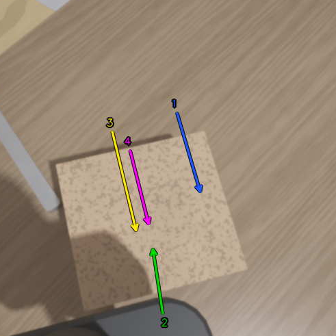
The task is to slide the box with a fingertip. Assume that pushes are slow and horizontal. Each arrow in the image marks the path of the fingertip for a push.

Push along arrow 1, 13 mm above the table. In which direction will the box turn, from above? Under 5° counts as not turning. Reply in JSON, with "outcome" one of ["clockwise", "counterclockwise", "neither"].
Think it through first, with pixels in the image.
The push goes from (177, 113) to (200, 191).
In the image, it goes mostly down.
The center of mass is at (148, 223). Projected to the push's height, it's at (148, 228).
The push's line passes right of the center of mass.
Pushing down, right of the center of mass, turns it clockwise.
Answer: {"outcome": "clockwise"}
